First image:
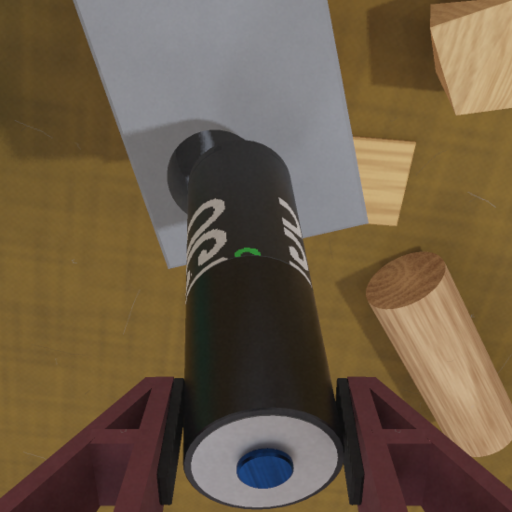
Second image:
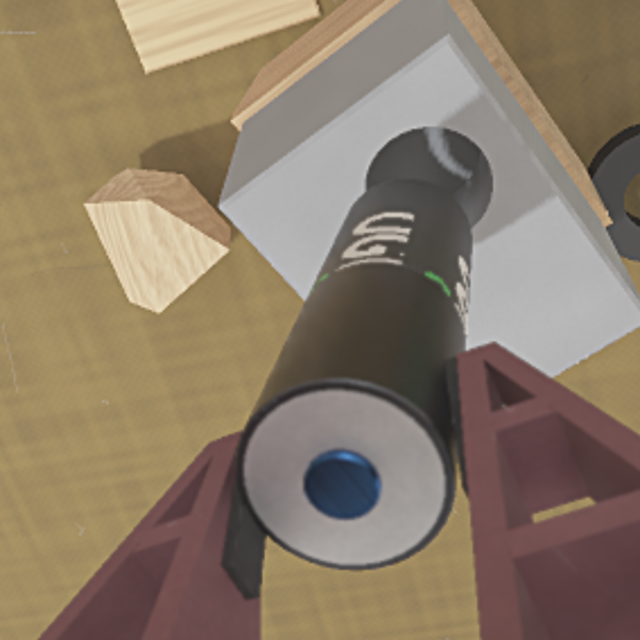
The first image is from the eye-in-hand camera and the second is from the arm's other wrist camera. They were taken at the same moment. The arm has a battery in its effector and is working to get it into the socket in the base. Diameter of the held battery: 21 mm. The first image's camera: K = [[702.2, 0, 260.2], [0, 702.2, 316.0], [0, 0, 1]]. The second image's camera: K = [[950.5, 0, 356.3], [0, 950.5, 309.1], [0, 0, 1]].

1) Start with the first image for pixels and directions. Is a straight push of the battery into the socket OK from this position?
Not yet. Swing the battery's back end 5° left and 10° closer to the camera, pivoting on its tip. Shift the battery 5.1 mm left and 3.1 mm farther from the camera. Then push it straight in.
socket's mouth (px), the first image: (216, 178)
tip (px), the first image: (239, 186)
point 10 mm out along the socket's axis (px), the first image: (213, 195)
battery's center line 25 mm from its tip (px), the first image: (246, 258)
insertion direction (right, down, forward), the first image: [0.00, -0.51, 0.86]
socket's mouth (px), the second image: (428, 188)
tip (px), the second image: (406, 241)
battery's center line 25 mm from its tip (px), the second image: (391, 299)
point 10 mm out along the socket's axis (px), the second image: (432, 213)
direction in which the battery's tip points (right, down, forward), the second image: [0.13, -0.39, 0.91]
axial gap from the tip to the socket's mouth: 11.2 mm
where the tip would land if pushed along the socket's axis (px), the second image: (403, 211)
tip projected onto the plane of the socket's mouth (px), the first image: (241, 168)
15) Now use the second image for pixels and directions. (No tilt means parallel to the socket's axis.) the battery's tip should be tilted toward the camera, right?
yes
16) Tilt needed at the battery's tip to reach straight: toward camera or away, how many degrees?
Toward, 9°
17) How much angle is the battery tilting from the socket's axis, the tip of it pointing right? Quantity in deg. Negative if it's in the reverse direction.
6
